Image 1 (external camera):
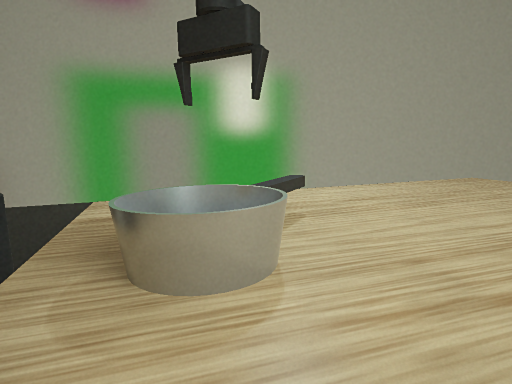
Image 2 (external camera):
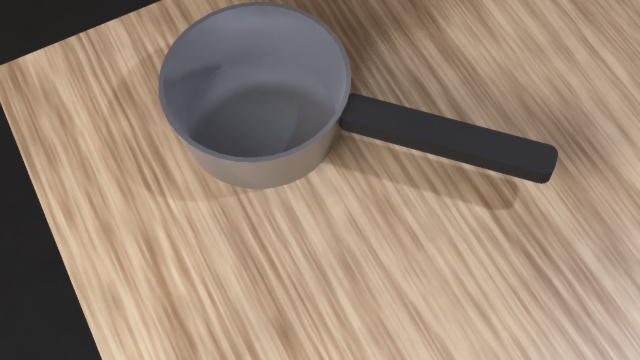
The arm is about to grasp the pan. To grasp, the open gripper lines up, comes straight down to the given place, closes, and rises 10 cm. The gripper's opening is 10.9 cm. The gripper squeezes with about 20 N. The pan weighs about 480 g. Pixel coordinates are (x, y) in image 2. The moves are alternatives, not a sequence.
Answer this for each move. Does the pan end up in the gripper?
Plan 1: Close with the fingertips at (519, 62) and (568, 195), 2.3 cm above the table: No.
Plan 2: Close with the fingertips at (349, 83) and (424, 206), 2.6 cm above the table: No.
